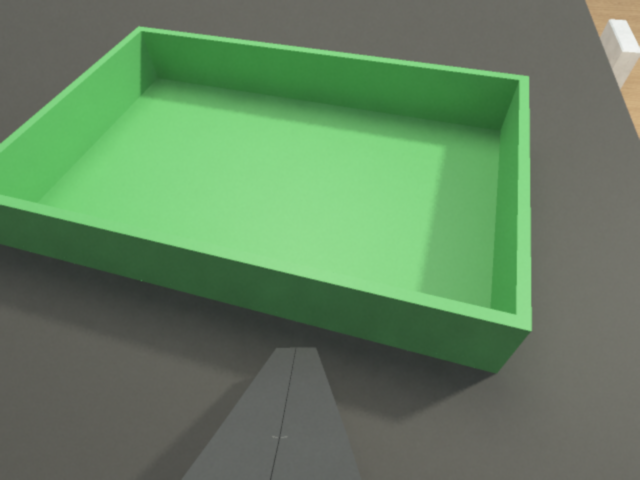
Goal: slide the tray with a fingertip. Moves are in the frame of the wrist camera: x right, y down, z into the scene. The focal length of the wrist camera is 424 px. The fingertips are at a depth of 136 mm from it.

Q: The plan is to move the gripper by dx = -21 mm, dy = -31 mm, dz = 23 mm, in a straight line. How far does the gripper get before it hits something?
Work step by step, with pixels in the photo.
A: Path of the gripper's tip: (296, 361) to (243, 261)
Height above the table: 8 mm to 10 mm
After 19 mm, a finger hits the tray at (288, 300).
Answer: About 19 mm

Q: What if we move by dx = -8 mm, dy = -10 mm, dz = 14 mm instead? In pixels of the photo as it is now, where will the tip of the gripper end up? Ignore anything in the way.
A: (277, 321)

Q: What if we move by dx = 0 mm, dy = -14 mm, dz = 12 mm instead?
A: (298, 310)
